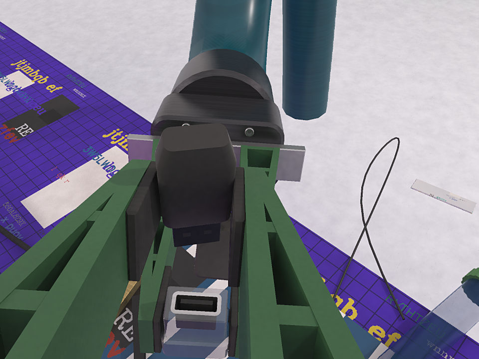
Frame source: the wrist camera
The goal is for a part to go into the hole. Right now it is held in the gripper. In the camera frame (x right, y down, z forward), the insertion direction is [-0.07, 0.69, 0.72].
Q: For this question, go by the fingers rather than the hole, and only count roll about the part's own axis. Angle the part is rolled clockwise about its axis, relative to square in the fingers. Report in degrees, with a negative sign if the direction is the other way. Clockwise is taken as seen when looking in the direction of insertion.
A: -13
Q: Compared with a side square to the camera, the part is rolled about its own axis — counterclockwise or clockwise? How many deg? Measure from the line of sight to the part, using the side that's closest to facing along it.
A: 8° counterclockwise
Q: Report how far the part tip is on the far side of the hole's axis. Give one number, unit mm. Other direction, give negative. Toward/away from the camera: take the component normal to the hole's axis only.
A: +6
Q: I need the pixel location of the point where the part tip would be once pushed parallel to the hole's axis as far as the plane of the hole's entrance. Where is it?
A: (196, 285)
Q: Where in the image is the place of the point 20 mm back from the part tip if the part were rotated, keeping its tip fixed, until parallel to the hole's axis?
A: (195, 185)
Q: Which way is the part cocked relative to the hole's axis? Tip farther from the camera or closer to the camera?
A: Farther
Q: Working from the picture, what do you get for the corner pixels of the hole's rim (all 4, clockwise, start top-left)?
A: (176, 294), (217, 297), (216, 312), (174, 309)
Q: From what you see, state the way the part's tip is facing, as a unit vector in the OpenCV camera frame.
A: [-0.08, 0.62, 0.78]
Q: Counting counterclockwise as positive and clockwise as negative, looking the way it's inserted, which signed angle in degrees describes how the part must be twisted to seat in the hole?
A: -13°
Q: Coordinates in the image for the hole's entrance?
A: (196, 303)
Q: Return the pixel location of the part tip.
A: (196, 237)
